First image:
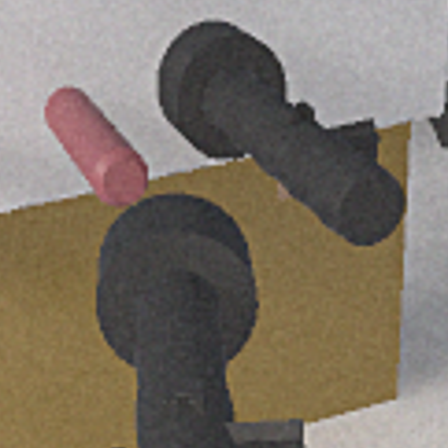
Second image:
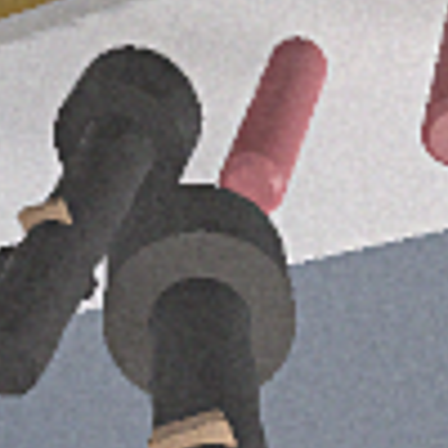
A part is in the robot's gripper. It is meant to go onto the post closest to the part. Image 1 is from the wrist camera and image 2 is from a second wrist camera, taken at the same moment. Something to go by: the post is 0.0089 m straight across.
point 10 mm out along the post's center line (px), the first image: [141, 204]
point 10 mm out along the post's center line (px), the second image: [233, 231]
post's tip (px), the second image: [249, 190]
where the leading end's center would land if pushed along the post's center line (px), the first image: [126, 203]

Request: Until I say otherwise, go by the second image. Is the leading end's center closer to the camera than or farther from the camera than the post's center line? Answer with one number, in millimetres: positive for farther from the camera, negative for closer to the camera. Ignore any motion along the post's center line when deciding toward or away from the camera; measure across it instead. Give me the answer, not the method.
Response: -2.7

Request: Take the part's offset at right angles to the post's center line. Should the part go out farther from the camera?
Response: Yes
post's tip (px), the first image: [123, 180]

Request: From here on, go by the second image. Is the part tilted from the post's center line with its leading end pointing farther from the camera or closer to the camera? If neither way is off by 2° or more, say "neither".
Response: farther

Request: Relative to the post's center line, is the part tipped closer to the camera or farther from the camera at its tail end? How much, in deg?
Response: 11.2° closer

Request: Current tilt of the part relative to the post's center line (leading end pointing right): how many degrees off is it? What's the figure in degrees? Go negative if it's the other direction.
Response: -11.9

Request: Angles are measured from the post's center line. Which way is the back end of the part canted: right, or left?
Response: It's canted right.
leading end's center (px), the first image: [174, 266]

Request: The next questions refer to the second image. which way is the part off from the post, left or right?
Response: left

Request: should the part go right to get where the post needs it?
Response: yes
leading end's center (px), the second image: [196, 271]
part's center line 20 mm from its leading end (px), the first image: [179, 340]
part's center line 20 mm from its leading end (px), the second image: [202, 362]
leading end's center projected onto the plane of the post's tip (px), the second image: [240, 165]

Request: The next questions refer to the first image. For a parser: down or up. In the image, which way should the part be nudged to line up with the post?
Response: up

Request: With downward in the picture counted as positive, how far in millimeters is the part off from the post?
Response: +3.5 mm
